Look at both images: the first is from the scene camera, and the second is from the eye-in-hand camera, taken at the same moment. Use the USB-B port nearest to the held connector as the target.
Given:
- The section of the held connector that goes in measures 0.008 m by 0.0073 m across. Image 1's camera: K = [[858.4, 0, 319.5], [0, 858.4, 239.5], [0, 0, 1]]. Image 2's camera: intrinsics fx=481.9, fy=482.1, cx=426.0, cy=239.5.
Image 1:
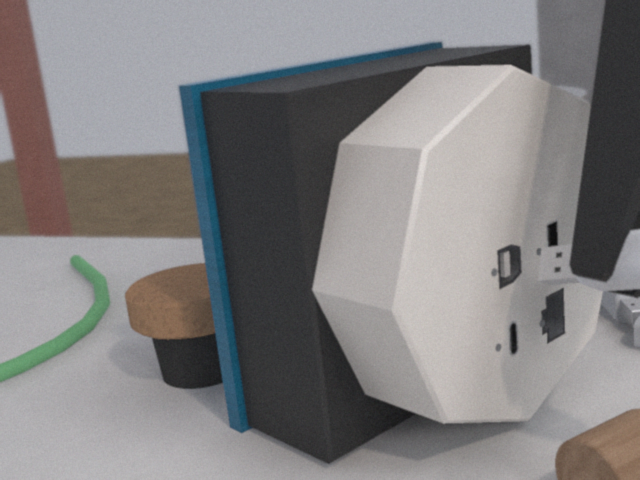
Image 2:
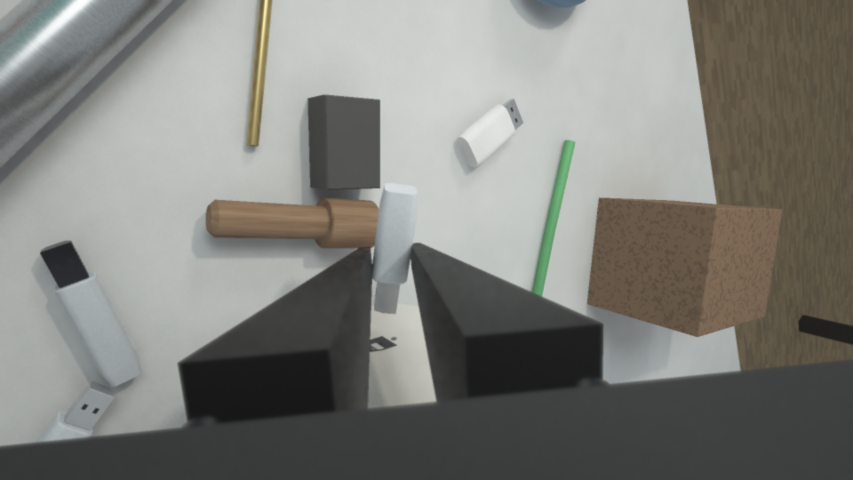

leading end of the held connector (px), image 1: (549, 268)
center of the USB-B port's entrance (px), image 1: (509, 264)
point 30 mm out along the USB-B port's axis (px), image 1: (619, 284)
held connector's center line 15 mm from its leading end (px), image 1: (602, 263)
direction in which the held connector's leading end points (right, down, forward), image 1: [-0.58, 0.10, 0.81]
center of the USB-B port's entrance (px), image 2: (377, 344)
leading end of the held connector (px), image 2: (384, 307)
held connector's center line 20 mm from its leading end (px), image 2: (392, 254)
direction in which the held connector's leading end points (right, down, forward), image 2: [-0.15, 0.91, 0.38]
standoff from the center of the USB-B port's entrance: 13.4 mm
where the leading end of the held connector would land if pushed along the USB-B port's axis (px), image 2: (387, 344)
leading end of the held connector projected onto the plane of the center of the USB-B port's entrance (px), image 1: (503, 259)

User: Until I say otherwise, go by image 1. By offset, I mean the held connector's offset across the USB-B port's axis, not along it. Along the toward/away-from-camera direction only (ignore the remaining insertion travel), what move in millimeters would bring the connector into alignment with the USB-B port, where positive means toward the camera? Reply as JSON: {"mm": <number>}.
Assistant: {"mm": -3.2}

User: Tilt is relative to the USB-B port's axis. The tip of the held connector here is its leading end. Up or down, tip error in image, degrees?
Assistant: Down 12°

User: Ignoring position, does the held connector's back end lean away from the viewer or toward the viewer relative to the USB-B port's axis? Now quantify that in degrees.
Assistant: 9° toward

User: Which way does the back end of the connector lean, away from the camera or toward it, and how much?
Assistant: Toward the camera, 9 degrees.

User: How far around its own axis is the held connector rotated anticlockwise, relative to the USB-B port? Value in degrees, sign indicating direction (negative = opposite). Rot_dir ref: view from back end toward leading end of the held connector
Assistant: -31
